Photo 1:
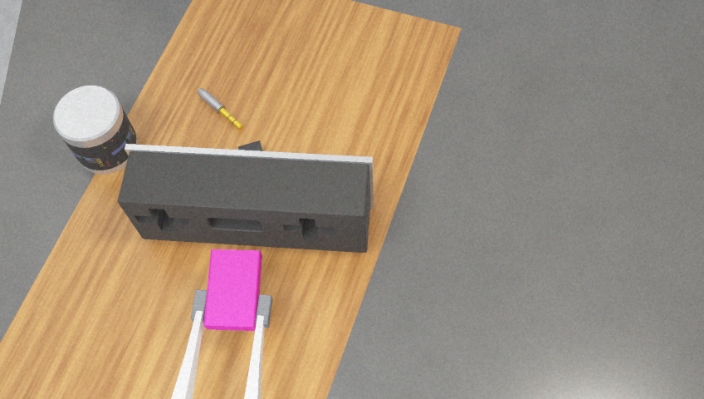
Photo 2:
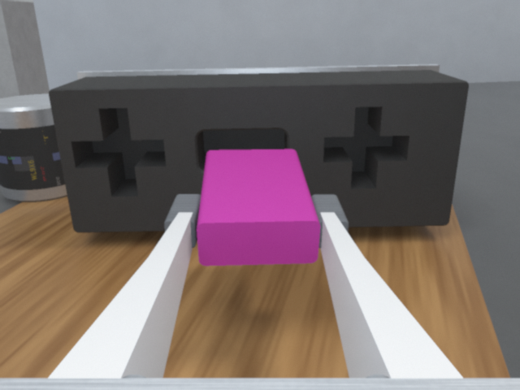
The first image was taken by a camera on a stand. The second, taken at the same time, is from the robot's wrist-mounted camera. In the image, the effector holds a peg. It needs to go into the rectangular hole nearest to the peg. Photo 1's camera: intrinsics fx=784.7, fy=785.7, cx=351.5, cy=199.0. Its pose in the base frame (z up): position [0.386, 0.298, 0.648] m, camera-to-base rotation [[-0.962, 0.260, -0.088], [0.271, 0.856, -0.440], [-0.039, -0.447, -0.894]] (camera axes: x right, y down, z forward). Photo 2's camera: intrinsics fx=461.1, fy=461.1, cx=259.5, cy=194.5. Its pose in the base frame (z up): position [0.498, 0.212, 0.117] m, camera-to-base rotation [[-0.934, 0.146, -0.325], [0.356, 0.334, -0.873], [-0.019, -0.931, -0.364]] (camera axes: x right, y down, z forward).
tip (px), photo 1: [236, 252]
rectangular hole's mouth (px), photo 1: [235, 225]
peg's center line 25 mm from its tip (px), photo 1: [234, 282]
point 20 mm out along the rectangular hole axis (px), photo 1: [231, 247]
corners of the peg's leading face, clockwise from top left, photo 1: [210, 249], [260, 250], [262, 256], [214, 255]
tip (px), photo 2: [251, 167]
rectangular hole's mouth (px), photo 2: [242, 151]
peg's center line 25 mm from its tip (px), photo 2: [254, 192]
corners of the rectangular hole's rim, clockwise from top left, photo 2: [196, 131], [287, 129], [287, 171], [198, 172]
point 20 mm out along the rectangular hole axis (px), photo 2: [241, 163]
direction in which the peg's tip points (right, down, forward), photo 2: [-0.05, -0.46, 0.88]
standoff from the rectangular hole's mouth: 0.0248 m
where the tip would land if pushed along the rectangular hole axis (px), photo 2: [252, 152]
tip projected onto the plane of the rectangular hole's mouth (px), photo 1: [241, 225]
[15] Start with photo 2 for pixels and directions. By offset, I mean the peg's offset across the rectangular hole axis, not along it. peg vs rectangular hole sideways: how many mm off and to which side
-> 5.0 mm, right
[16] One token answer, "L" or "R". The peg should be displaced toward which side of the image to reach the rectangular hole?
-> L
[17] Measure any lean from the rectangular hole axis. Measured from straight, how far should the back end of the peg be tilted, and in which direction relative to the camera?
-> 6°, toward the camera
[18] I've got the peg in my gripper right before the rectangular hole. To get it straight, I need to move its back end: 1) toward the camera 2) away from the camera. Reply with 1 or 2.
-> 1
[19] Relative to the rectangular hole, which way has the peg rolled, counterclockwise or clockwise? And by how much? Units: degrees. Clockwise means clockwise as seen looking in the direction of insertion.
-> 1° clockwise
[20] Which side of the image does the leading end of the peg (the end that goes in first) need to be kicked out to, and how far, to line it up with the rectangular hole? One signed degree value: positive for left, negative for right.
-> -3°
